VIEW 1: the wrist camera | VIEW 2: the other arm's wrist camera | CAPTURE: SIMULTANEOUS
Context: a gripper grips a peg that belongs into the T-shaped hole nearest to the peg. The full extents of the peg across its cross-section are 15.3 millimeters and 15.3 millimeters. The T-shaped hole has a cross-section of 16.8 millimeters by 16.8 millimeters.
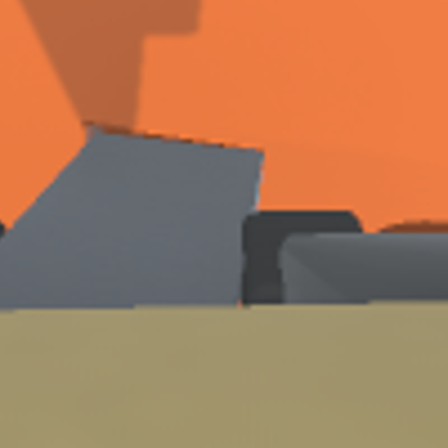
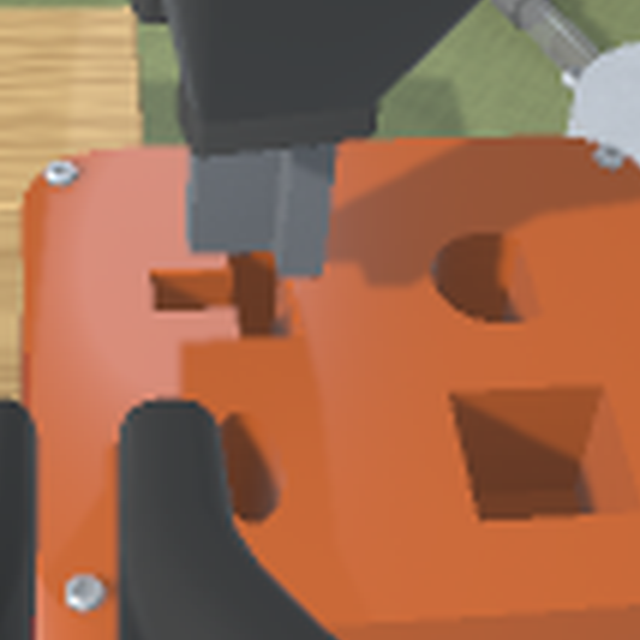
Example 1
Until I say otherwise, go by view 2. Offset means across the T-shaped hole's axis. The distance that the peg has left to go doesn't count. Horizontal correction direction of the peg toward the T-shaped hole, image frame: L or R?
L
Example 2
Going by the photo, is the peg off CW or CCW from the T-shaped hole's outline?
It's off 3° CCW.
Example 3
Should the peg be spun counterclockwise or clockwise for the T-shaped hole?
Clockwise
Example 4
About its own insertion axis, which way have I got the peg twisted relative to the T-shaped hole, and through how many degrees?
Counterclockwise, through 3 degrees.
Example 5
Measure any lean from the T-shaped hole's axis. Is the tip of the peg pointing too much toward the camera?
Yes
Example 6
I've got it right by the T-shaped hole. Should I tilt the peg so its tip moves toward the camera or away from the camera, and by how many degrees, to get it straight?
Tip away from the camera, 5°
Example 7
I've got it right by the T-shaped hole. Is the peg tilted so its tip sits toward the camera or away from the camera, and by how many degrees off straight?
Tip toward the camera, 5°
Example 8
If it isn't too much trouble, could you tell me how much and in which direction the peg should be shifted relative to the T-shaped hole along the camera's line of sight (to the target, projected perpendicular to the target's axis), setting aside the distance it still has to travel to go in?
0.8 mm away from the camera
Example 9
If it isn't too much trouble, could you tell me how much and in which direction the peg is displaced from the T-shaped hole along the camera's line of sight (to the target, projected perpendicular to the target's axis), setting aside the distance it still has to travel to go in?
0.8 mm toward the camera
